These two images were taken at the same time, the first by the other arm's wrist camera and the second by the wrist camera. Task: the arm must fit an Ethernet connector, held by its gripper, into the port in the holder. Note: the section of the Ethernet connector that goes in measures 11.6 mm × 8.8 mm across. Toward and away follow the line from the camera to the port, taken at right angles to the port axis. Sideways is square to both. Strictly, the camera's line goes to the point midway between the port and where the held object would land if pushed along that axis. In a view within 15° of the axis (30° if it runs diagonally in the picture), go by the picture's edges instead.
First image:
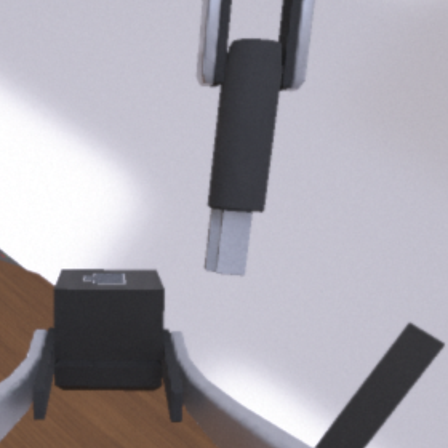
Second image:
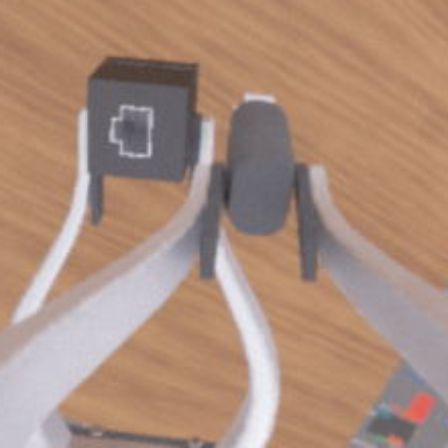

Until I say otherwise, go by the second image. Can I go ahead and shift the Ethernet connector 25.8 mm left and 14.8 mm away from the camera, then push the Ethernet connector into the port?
No. Swing the Ethernet connector's rear end 3° left and 4° away from the camera, pivoting on its tip. Twist it 3° counterclockwise, as seen from its rear end. Then make that move, and slide it straight in.
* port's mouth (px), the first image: (108,278)
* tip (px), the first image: (227,271)
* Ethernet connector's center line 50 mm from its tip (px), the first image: (253,55)
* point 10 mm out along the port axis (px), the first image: (109,236)
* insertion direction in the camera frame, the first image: [0.00, 0.97, 0.25]
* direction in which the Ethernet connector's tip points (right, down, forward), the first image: [-0.08, 0.98, 0.20]
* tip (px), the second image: (255,118)
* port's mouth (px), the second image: (135,131)
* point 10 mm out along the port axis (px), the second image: (127,146)
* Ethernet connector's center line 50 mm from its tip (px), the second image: (260,194)
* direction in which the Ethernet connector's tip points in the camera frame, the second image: [0.00, -0.30, 0.95]
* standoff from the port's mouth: 0.6 mm
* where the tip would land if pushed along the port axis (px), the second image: (256,117)
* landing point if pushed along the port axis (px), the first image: (227,274)
